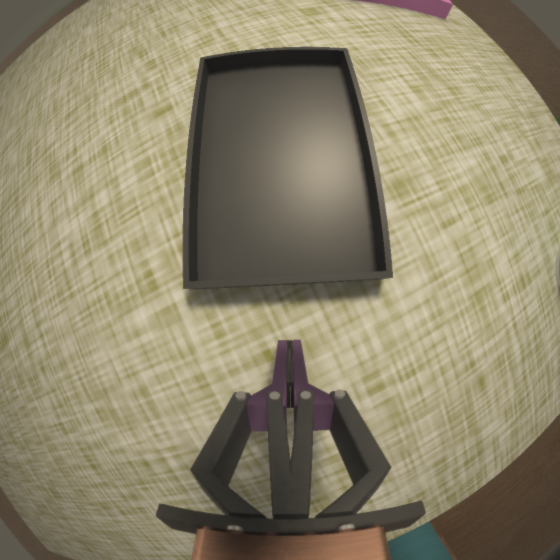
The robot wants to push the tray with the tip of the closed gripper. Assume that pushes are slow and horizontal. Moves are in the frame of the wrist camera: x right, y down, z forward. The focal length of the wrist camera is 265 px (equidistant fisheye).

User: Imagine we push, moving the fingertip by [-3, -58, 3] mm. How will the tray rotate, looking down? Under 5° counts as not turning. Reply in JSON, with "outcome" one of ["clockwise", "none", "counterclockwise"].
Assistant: {"outcome": "none"}

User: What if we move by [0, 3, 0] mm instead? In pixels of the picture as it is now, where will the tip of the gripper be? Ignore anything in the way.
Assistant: [289, 357]

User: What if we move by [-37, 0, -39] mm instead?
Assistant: [214, 374]
